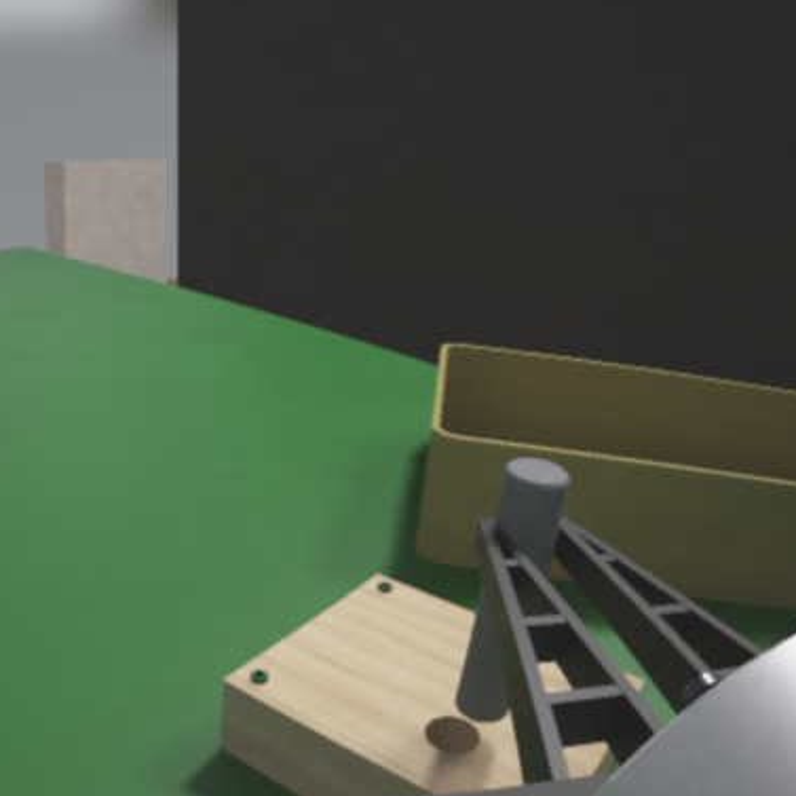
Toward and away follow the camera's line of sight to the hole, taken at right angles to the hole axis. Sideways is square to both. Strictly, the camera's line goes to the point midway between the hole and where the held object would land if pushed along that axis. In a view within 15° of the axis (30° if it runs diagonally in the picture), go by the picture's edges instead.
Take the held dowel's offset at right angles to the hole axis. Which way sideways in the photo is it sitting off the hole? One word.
right
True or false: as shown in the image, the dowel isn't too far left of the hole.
True
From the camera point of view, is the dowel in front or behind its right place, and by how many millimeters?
Behind, 2.4 mm
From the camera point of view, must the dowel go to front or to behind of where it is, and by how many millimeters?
To front, 2.4 mm
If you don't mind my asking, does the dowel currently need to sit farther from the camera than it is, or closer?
closer
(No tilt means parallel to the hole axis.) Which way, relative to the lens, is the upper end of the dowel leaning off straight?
Toward the lens
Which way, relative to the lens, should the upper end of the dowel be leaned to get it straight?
Away from the lens
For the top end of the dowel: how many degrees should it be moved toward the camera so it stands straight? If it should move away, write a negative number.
-2°
